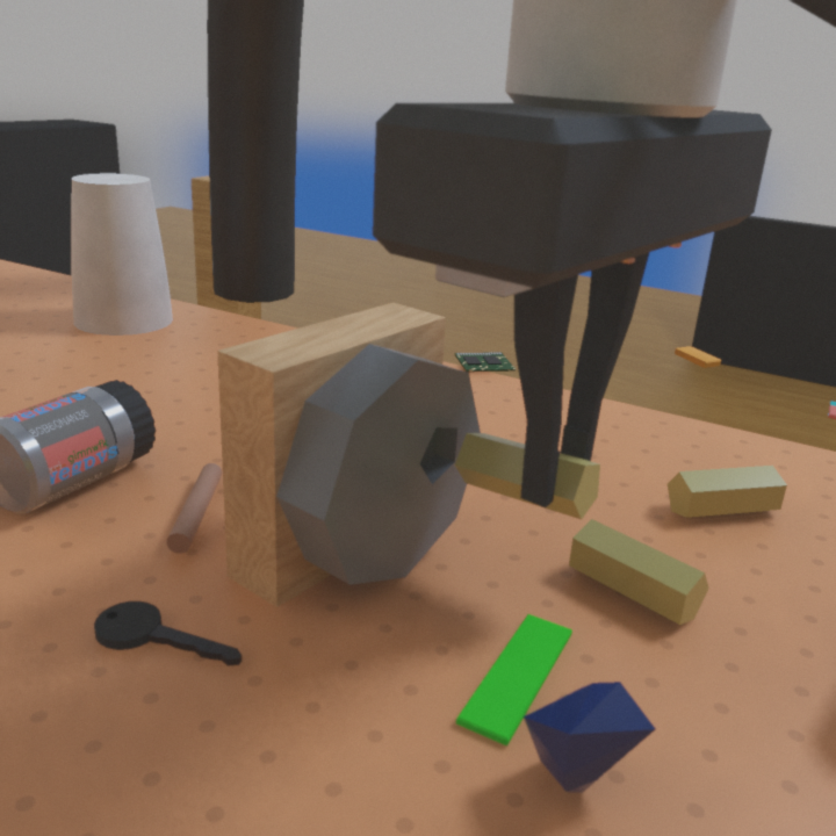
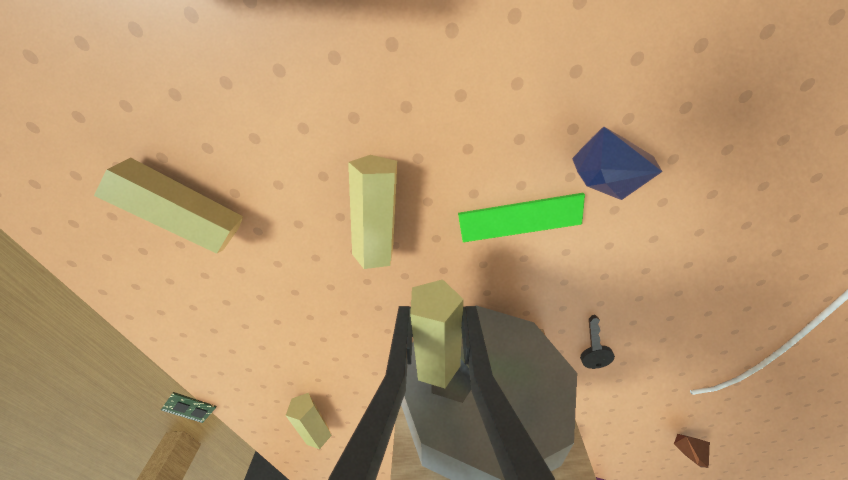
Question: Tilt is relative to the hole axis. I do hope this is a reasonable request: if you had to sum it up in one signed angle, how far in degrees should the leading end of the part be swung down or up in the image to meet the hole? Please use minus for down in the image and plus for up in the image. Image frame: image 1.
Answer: +5°
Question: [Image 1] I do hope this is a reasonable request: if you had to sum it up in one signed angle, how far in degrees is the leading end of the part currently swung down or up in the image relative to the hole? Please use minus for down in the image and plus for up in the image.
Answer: -5°
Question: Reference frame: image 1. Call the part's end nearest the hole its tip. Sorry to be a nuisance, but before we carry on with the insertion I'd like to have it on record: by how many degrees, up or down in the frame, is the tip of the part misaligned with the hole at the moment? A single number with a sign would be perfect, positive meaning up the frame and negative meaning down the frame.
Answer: -5°
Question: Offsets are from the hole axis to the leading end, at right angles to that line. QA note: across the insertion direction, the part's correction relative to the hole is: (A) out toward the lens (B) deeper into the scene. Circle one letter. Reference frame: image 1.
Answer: A
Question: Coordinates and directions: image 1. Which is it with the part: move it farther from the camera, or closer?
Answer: Move it closer to the camera, 6.9 mm.
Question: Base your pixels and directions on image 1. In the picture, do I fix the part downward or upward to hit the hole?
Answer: Fix it downward in the picture.
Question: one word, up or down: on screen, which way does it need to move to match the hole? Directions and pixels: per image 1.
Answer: down
